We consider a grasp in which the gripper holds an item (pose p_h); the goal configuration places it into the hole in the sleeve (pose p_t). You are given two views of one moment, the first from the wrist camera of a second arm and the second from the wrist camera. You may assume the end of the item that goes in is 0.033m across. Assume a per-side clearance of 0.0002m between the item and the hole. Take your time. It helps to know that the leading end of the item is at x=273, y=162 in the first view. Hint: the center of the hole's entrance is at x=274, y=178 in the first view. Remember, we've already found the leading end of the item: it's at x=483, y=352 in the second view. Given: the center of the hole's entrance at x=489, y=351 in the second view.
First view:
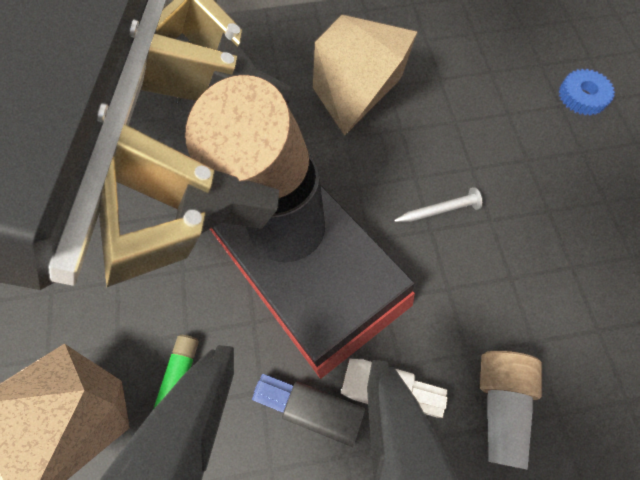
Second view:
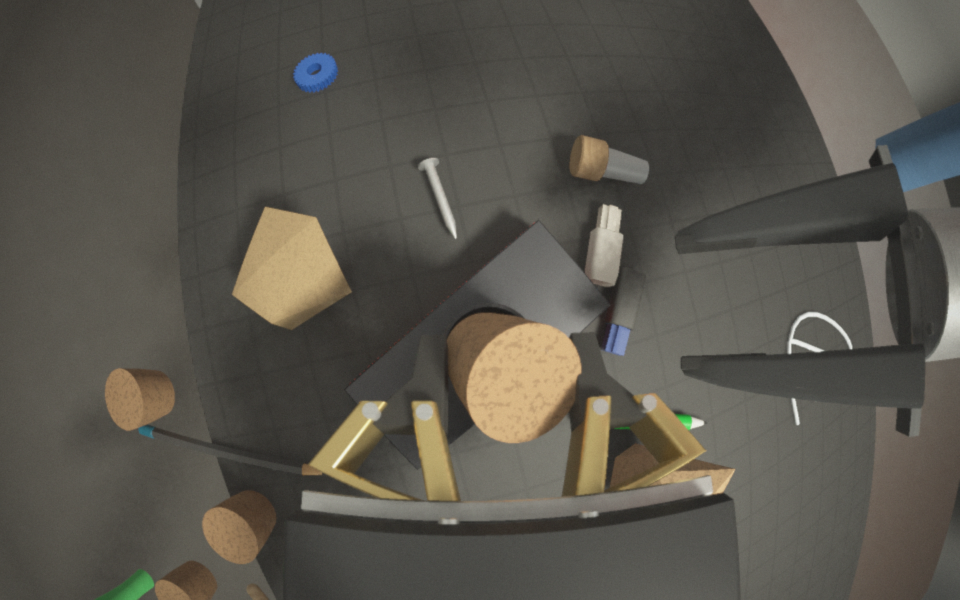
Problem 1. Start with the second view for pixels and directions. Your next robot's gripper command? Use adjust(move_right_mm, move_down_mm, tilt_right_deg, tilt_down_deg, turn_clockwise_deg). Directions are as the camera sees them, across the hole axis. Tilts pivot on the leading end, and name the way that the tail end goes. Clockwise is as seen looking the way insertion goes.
adjust(2.5, 0.4, -19, -9, 0)
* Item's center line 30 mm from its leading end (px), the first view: x=242, y=133
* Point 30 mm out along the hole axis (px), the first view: x=260, y=126
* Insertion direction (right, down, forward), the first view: [0.07, 0.47, 0.88]
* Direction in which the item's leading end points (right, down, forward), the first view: [0.24, 0.15, 0.96]
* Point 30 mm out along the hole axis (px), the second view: x=494, y=363
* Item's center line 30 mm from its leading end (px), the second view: x=520, y=380
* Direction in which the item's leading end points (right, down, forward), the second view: [-0.34, -0.14, 0.93]
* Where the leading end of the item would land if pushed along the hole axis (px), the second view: x=482, y=350
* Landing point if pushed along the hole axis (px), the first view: x=275, y=172
